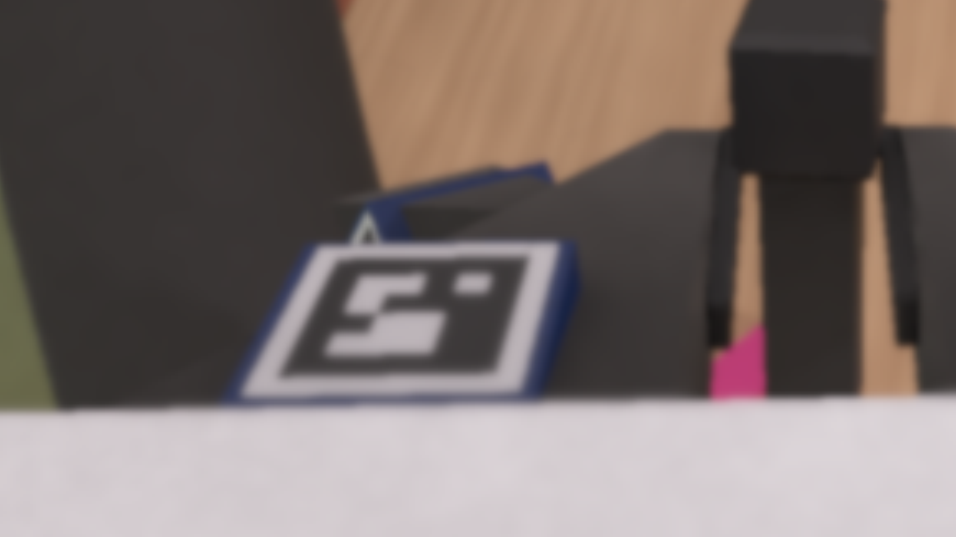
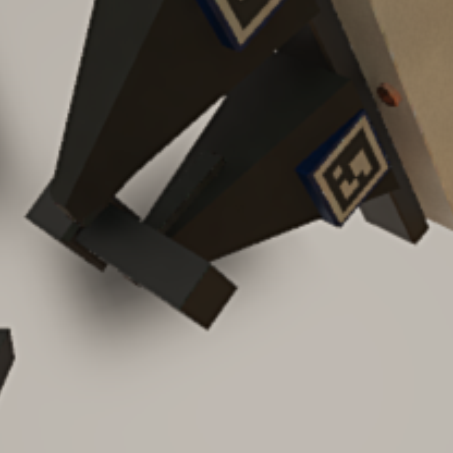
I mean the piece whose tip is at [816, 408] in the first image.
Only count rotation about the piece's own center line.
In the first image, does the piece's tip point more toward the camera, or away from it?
away

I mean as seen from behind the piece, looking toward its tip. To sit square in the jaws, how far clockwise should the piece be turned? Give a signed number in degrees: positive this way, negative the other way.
-8

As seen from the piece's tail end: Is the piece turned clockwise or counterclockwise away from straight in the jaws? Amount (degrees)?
clockwise, 8 deg
